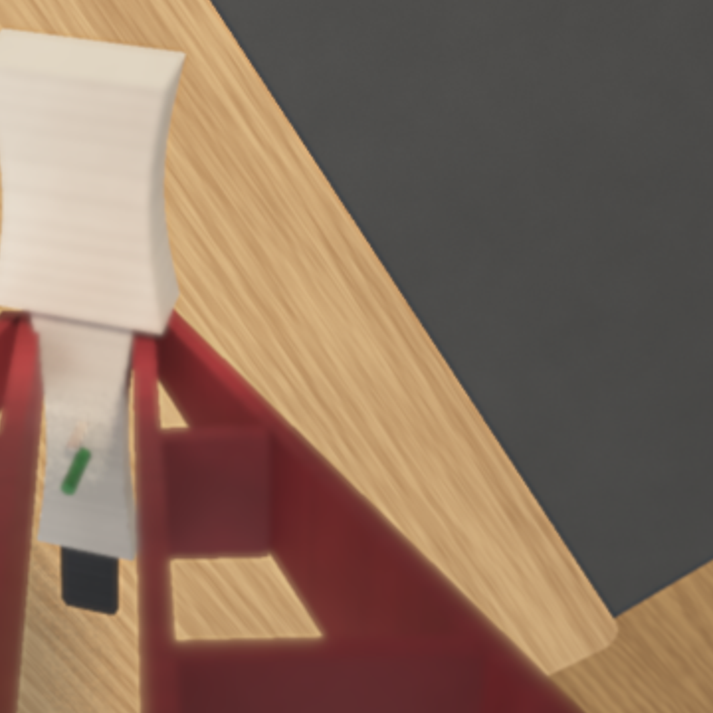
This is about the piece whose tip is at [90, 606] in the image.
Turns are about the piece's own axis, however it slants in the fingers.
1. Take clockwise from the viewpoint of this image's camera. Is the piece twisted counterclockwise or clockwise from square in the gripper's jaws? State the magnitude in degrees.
clockwise, 17°
